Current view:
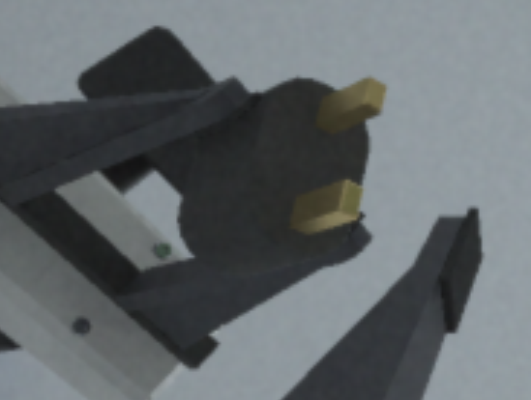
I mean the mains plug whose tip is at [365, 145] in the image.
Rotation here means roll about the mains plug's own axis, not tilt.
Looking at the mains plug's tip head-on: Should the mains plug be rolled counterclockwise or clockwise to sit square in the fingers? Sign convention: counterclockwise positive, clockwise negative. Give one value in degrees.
-27
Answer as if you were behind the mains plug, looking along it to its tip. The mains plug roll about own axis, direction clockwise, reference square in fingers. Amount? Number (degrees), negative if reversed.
+27
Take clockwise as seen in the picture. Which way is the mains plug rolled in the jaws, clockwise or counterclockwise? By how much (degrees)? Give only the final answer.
27 deg counterclockwise
